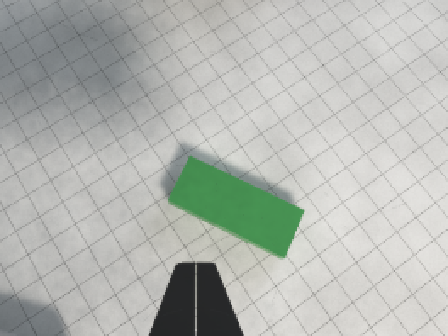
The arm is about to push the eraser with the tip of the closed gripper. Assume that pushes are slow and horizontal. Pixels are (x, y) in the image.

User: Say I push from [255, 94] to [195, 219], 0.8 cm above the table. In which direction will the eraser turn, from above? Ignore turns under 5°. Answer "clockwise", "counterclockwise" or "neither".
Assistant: counterclockwise

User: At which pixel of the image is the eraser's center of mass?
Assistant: [234, 206]

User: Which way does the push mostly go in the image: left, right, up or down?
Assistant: down
